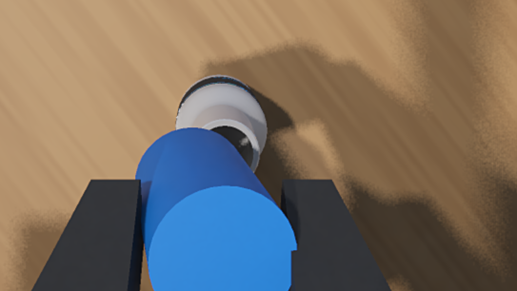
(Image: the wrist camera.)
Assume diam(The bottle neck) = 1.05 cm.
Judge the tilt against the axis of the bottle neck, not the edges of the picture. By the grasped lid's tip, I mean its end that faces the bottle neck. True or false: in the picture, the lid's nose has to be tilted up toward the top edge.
False
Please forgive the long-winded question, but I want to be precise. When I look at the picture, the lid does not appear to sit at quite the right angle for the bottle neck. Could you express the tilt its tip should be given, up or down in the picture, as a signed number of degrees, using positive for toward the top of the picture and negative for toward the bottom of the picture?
-2°
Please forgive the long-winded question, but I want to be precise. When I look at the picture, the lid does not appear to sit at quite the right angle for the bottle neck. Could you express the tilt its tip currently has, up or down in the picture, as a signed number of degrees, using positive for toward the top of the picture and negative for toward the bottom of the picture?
+2°
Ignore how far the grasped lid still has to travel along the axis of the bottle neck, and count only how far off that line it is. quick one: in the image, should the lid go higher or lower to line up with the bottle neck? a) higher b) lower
a
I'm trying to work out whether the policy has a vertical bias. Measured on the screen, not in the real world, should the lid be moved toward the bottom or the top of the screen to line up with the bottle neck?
Top
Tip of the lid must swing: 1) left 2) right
2
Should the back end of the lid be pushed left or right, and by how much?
Left, 7°
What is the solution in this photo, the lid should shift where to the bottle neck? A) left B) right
B
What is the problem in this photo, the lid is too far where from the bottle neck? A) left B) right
A
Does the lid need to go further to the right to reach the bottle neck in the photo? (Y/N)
Y
